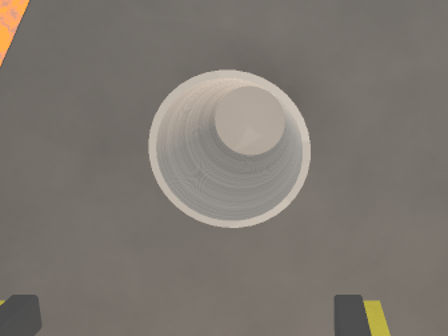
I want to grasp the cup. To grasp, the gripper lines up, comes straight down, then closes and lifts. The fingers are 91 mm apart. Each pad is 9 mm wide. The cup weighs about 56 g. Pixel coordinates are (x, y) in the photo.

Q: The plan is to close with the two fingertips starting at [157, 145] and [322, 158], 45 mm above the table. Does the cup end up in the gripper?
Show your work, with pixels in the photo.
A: Way in: clear.
The fingers overlap it by 36 mm from their tips.
Width at the pads: 70 mm
Once gripped, the pads press on it about 10° from head-on.
Weight: about 56 g
Center of mass: [242, 132], 10 mm horizontally from the middle of where it's gripped
The pads can hold that.
Answer: Yes
